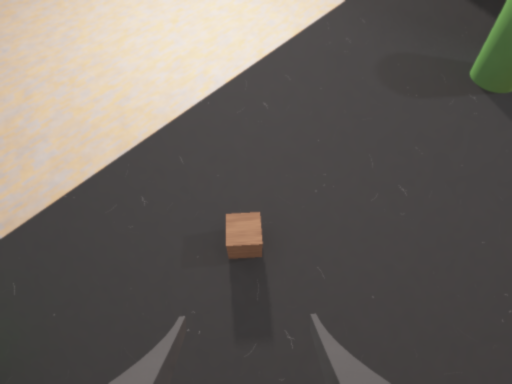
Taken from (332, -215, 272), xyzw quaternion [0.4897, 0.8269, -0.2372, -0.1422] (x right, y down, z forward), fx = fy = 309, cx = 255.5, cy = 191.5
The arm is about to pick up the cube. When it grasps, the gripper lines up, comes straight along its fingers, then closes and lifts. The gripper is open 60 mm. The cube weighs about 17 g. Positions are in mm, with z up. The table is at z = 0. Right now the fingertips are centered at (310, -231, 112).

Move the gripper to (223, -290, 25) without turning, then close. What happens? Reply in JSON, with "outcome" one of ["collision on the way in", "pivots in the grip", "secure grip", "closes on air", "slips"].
{"outcome": "secure grip"}
